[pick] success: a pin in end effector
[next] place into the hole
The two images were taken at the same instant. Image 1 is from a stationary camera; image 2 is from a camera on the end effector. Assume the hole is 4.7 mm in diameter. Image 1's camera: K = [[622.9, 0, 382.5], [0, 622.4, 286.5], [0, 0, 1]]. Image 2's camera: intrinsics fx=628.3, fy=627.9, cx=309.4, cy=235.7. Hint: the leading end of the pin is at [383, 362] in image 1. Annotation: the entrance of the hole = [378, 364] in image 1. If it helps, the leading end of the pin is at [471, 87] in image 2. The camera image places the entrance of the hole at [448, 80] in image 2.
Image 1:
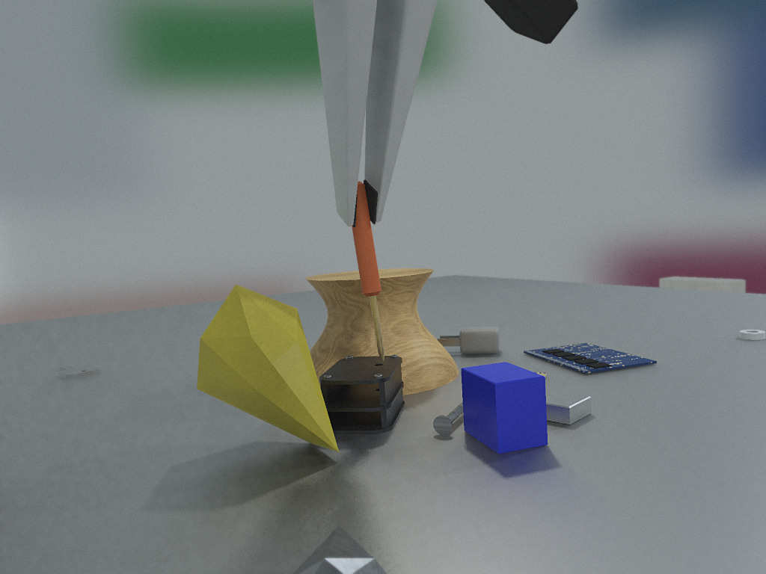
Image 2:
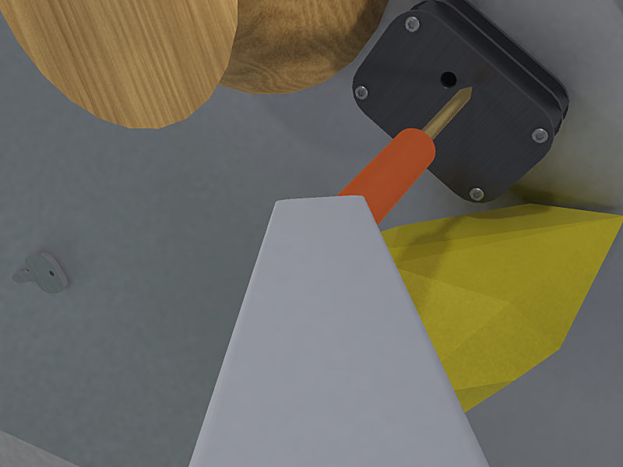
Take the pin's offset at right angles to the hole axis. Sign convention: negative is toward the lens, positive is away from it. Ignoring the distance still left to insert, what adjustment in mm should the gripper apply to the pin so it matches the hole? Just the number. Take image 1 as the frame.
7.1
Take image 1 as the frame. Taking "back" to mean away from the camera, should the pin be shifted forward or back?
back
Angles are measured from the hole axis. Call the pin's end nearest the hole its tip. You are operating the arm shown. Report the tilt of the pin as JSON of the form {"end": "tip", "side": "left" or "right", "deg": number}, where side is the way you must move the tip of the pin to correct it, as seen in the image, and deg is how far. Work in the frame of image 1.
{"end": "tip", "side": "left", "deg": 5}
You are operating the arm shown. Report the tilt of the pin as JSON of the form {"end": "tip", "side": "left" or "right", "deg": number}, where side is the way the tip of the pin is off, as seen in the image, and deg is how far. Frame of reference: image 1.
{"end": "tip", "side": "right", "deg": 5}
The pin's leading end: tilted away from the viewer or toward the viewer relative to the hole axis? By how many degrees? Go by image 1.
toward, 2°
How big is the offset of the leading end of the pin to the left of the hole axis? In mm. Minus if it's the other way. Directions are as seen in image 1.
-2.7
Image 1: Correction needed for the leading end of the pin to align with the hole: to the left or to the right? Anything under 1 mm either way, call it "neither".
left
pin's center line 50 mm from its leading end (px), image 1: [368, 273]
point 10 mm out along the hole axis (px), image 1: [377, 347]
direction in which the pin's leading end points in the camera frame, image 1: [0.16, 0.99, 0.06]
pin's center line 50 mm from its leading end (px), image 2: [396, 168]
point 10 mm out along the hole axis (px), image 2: [437, 91]
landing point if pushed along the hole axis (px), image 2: [473, 84]
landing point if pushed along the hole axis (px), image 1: [383, 367]
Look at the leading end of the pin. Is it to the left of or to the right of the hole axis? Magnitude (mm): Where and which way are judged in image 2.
right, 7.6 mm
